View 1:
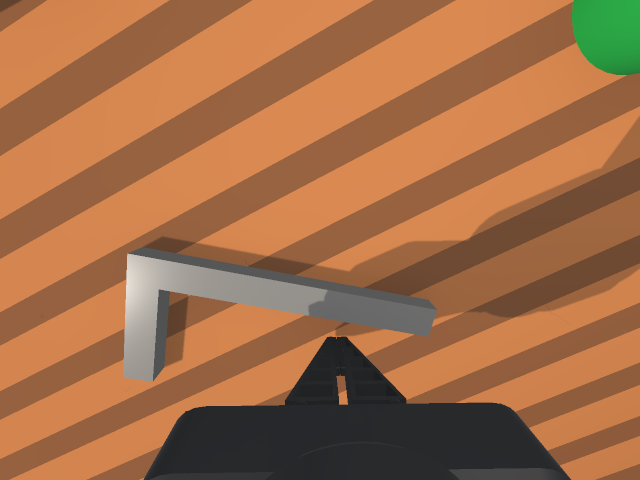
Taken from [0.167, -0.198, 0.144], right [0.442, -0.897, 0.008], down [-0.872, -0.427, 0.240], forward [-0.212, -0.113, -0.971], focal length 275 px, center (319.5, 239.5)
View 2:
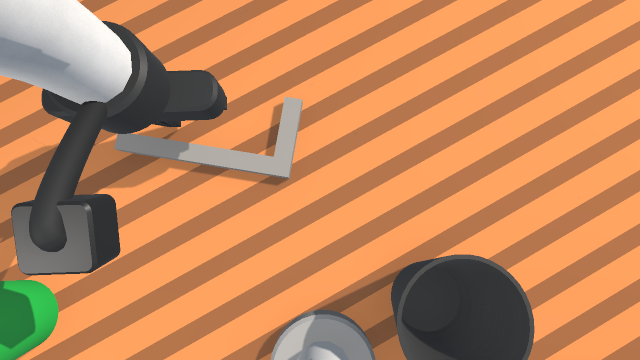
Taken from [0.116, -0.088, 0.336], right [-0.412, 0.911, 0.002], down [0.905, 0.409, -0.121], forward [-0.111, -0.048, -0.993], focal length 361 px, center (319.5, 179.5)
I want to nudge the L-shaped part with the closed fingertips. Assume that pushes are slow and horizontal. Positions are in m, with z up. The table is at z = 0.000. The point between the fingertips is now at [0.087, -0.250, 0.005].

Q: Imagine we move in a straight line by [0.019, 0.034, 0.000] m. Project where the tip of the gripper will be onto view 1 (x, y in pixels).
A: [296, 289]

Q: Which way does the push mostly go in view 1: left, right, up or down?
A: up

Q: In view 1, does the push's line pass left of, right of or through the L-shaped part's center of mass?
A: Right of it

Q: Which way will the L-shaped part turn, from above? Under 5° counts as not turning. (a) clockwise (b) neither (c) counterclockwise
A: c

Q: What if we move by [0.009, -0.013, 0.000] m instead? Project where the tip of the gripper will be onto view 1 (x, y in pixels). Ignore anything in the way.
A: [364, 337]

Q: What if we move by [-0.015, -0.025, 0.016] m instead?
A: [368, 397]
